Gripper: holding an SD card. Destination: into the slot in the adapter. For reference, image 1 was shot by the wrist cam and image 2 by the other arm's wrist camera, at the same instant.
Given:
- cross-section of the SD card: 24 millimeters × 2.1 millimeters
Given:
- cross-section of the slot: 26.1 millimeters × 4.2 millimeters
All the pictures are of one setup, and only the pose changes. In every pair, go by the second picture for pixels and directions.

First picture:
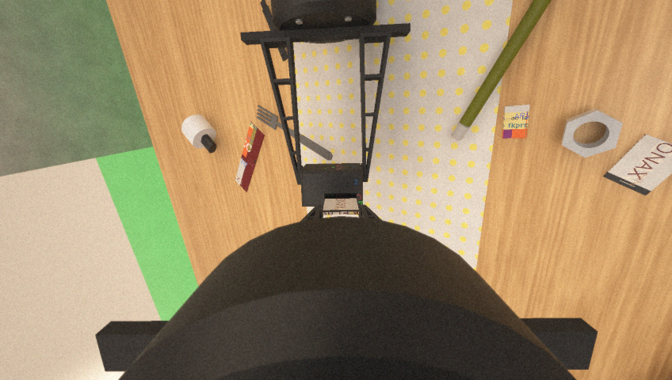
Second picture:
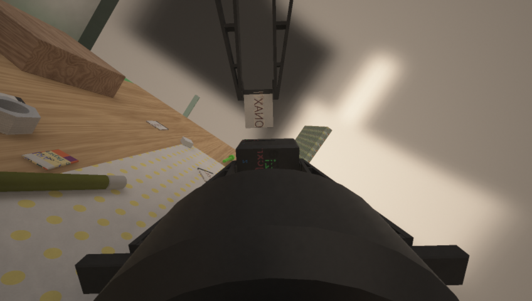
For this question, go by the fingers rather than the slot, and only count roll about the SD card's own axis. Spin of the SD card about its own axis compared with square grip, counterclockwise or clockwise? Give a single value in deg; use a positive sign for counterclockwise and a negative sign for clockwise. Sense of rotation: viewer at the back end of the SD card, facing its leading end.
0
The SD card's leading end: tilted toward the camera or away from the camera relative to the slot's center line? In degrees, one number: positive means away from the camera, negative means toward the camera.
0
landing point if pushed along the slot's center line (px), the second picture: [259, 140]

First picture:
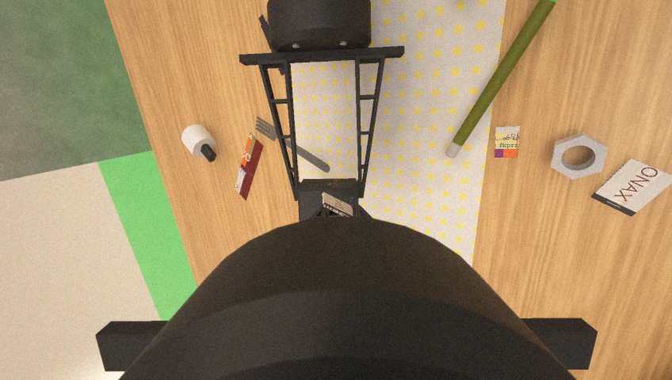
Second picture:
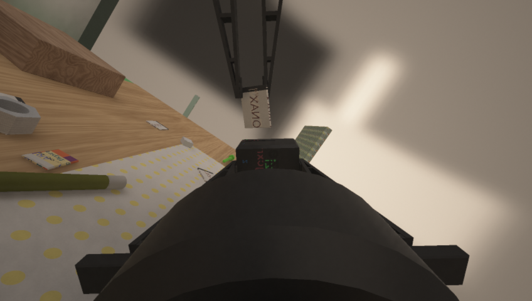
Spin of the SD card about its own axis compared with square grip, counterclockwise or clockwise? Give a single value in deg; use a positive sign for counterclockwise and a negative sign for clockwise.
-29
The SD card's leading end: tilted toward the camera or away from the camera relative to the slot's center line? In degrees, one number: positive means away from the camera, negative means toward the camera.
0
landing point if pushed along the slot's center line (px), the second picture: [258, 144]

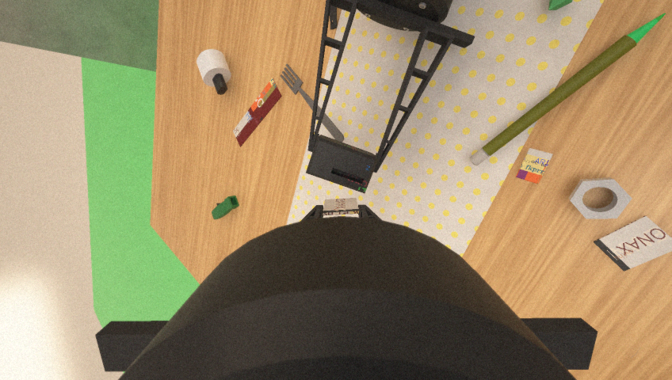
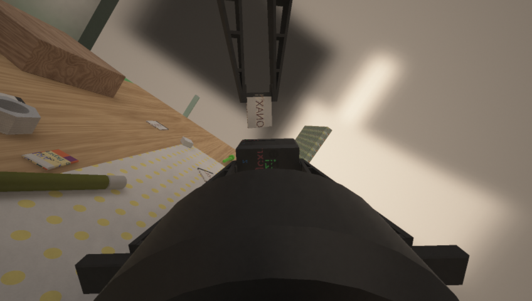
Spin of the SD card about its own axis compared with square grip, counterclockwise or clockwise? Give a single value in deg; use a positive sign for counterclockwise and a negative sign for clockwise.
3
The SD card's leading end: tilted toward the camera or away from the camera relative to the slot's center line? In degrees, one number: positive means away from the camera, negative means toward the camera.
0
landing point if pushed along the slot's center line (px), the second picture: [260, 136]

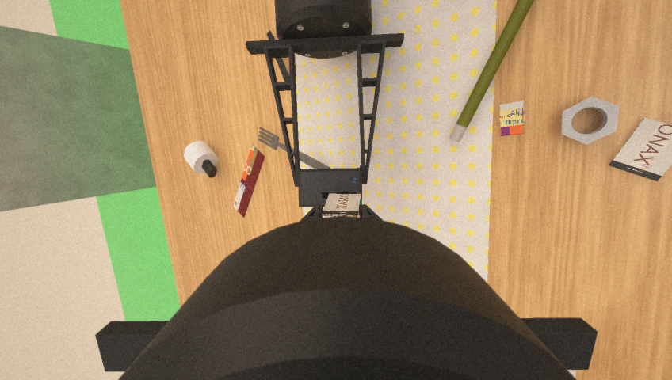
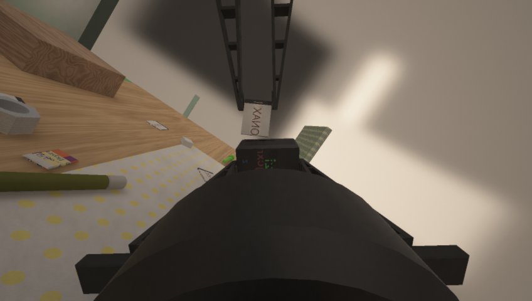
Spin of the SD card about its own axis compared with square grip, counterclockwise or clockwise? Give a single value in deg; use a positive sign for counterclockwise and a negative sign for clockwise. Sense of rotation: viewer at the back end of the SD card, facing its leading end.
1
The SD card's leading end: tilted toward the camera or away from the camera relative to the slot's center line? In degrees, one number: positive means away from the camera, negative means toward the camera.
-20
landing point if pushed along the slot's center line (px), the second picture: [254, 140]

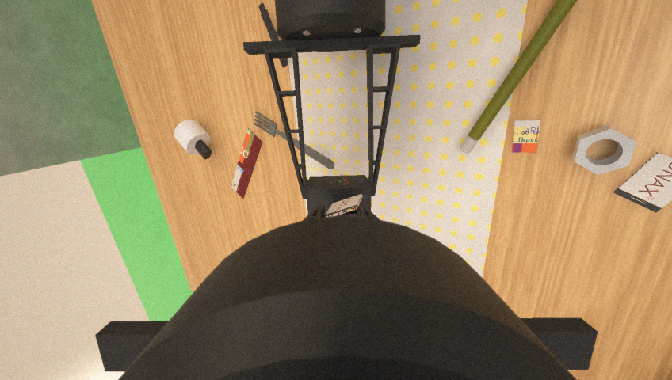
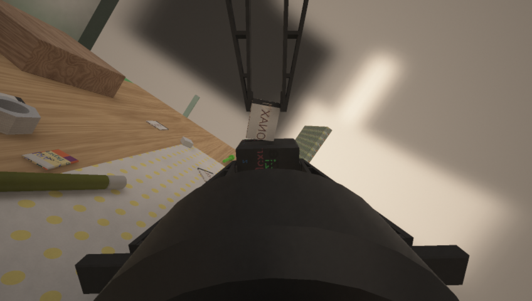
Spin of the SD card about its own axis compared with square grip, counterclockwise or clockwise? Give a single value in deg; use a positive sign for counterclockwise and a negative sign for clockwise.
21
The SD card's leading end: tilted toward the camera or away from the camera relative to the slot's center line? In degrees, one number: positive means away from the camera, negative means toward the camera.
1
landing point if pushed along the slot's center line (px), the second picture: [260, 143]

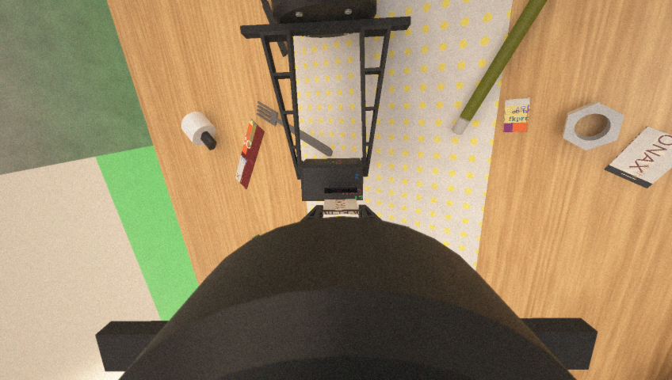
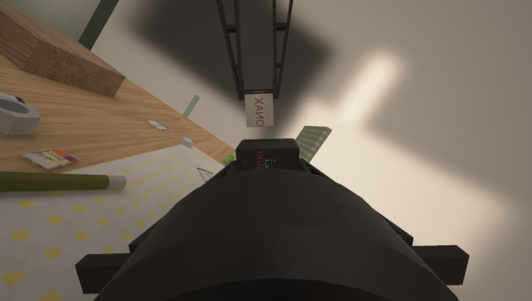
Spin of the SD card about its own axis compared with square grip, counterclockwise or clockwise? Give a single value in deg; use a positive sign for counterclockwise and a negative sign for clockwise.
0
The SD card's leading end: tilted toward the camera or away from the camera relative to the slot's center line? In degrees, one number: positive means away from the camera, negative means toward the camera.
1
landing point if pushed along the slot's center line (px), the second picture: [260, 139]
